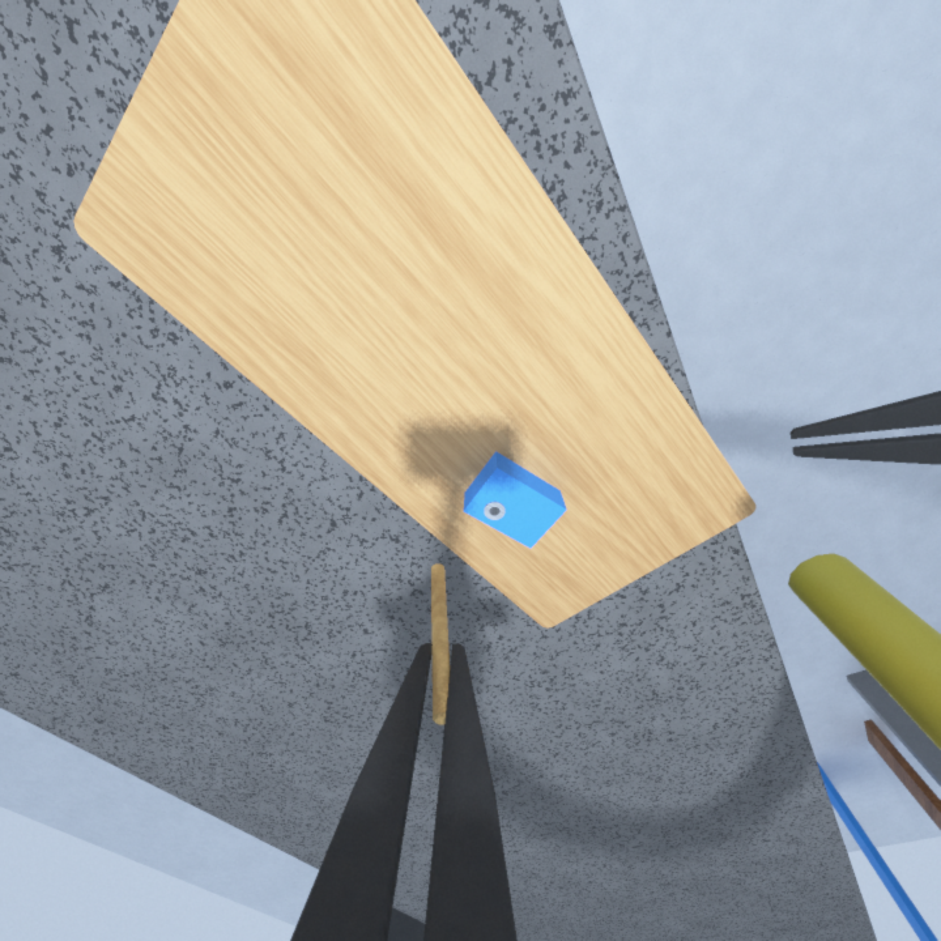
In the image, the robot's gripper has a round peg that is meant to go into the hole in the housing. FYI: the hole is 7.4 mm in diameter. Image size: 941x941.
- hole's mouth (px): x=494, y=511
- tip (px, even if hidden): x=437, y=567
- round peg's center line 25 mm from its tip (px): x=439, y=607
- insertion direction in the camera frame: [0.02, -0.48, 0.88]
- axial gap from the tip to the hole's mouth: 0.0773 m
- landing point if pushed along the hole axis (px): x=449, y=488
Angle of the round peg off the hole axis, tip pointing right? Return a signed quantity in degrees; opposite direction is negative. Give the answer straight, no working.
-7
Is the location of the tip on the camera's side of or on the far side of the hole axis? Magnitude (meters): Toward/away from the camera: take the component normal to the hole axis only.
0.0170 m to the camera's side
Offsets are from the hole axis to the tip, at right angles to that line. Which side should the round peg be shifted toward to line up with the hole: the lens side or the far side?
the far side
